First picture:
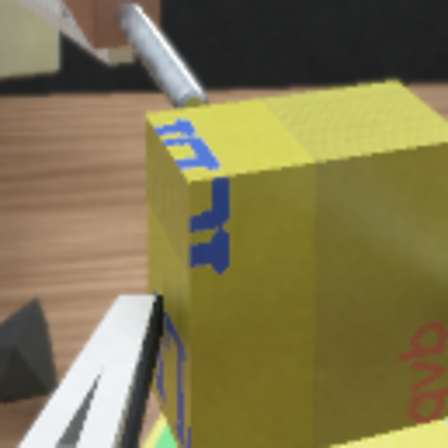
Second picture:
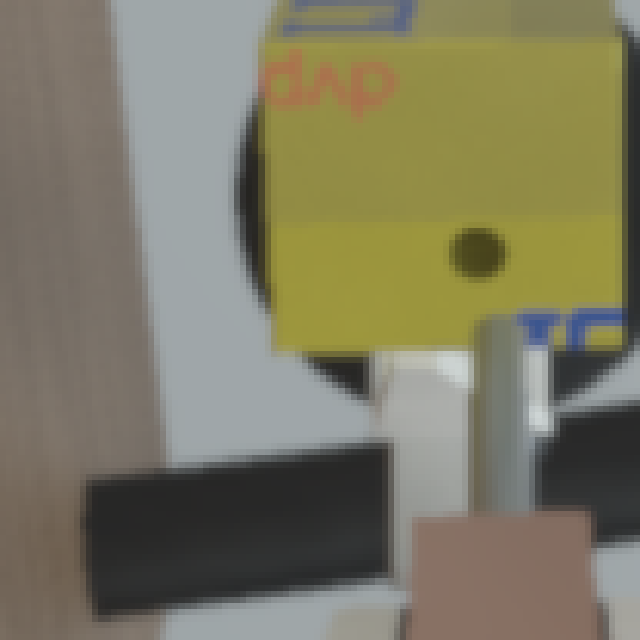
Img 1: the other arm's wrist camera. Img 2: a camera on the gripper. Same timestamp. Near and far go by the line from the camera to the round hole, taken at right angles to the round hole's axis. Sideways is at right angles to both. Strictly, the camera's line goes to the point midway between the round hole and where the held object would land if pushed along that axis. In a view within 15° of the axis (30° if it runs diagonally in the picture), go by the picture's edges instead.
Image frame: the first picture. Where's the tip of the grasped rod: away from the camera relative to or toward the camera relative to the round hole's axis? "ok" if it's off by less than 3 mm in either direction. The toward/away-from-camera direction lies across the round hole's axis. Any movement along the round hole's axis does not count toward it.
ok
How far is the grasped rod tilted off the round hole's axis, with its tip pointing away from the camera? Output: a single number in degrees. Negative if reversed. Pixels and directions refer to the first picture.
1
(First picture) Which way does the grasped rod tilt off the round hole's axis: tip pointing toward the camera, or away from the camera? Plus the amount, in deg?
Away, 1°
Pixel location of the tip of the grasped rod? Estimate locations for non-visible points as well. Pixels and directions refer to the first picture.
x=194, y=108
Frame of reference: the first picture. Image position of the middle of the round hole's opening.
x=230, y=211
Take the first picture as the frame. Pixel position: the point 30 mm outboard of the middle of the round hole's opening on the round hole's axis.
x=163, y=113
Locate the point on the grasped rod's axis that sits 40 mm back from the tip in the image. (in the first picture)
x=124, y=12
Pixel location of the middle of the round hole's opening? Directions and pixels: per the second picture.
x=477, y=253
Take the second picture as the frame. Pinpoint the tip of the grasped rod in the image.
x=497, y=336
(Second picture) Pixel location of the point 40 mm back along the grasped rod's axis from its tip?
x=503, y=603
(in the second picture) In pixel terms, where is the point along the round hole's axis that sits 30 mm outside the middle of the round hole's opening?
x=469, y=397
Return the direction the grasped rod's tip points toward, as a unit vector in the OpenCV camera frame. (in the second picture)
[-0.06, -0.24, 0.97]
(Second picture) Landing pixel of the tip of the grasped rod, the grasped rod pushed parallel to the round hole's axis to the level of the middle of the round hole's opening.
x=500, y=223
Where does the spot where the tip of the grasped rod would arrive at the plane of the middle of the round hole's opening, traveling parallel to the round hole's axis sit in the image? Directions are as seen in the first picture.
x=254, y=190
